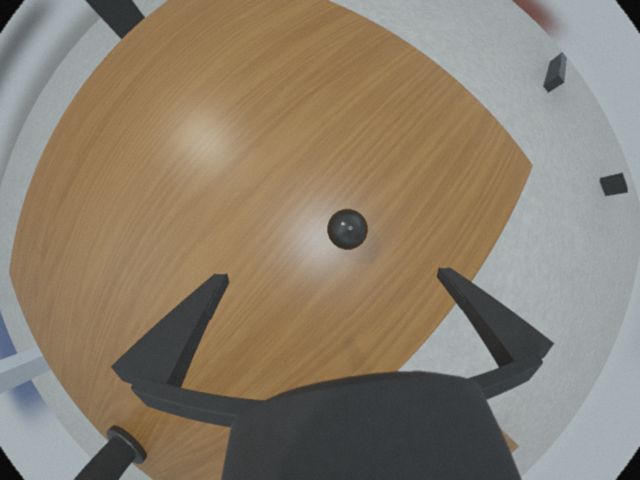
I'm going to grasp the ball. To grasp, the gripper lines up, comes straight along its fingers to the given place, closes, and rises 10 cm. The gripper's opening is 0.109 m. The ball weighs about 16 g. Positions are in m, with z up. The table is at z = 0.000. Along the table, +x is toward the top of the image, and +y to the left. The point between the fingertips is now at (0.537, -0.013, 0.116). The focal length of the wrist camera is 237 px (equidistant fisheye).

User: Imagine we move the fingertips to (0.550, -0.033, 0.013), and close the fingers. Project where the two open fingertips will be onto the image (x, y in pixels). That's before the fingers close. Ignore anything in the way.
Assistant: (288, 248) and (403, 245)

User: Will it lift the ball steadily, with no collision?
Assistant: No

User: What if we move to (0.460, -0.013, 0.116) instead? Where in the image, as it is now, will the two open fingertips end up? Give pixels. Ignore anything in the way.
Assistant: (241, 402) and (422, 393)

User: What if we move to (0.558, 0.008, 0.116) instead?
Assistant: (191, 237) and (401, 233)
